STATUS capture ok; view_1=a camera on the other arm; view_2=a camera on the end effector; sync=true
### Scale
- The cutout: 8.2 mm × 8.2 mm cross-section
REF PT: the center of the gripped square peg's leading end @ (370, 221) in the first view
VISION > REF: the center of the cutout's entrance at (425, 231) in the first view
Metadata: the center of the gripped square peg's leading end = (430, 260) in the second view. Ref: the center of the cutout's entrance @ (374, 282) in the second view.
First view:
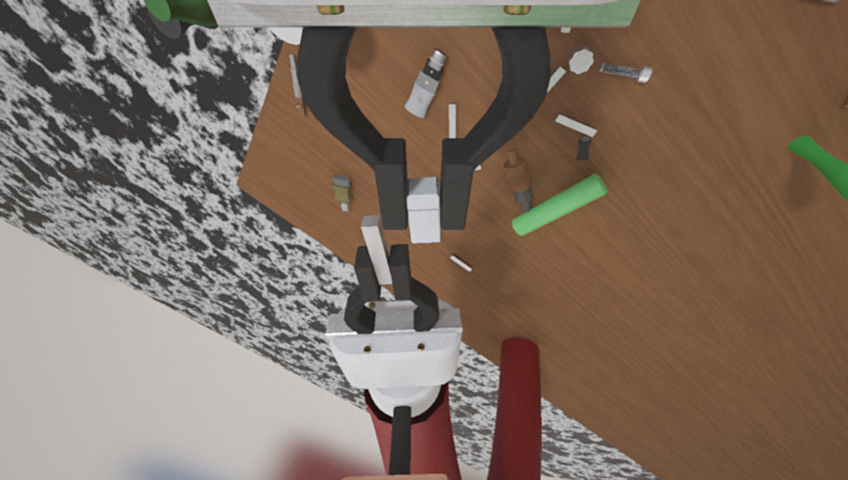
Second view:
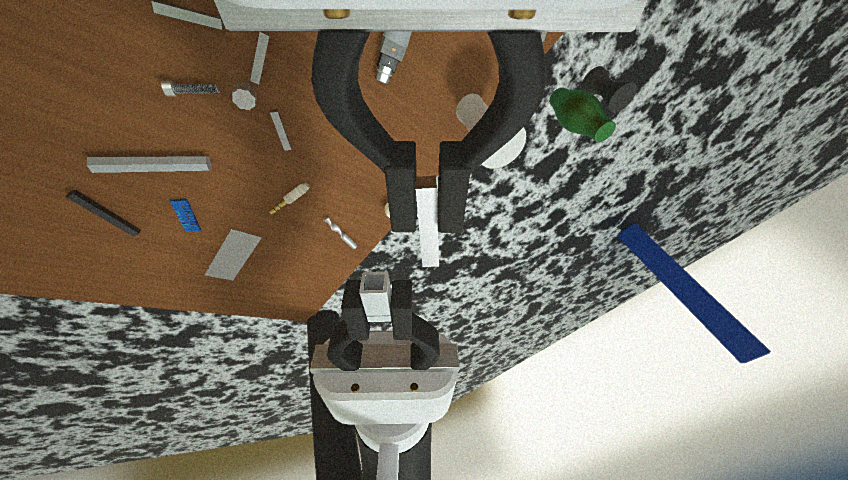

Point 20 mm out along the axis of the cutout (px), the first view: (428, 260)
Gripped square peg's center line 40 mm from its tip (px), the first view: (385, 275)
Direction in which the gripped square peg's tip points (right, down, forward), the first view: [-0.08, -0.69, -0.72]
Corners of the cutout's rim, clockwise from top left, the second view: (365, 275), (384, 274), (382, 289), (363, 290)
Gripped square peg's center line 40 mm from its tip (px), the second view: (426, 188)
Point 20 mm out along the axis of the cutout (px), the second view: (366, 250)
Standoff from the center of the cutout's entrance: 2.1 mm
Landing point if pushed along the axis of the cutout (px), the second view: (430, 263)
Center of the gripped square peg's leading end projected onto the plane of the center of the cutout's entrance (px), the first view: (369, 217)
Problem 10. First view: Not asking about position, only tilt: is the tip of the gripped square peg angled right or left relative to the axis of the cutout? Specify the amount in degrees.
Left, 1°
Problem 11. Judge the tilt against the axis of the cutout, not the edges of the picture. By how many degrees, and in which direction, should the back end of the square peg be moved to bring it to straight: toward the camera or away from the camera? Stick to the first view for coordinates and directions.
3°, away from the camera
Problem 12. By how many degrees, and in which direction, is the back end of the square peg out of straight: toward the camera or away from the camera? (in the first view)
3°, toward the camera
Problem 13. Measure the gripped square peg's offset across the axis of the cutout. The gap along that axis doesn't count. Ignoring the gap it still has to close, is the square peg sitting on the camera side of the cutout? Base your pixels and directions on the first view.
No
